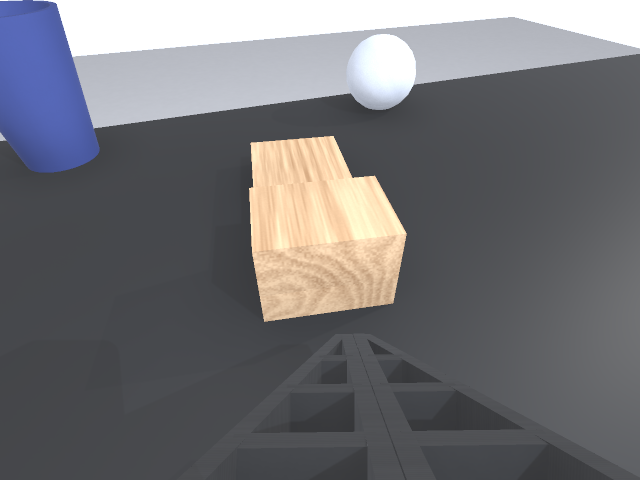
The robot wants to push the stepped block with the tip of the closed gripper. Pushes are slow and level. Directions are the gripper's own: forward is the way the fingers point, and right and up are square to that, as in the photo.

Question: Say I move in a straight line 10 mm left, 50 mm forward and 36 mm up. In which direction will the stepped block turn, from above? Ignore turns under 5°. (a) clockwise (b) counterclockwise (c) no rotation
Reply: c

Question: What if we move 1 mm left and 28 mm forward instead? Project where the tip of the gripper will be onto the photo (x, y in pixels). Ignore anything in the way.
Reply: (343, 326)
